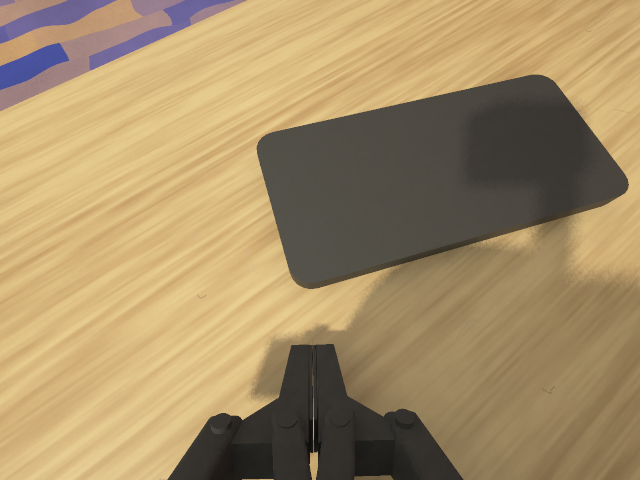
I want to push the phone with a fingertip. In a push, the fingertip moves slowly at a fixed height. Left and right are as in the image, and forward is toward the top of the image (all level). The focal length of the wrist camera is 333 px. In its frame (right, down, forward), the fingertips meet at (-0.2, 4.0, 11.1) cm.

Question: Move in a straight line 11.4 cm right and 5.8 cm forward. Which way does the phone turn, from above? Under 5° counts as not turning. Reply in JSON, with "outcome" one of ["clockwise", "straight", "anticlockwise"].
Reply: {"outcome": "straight"}
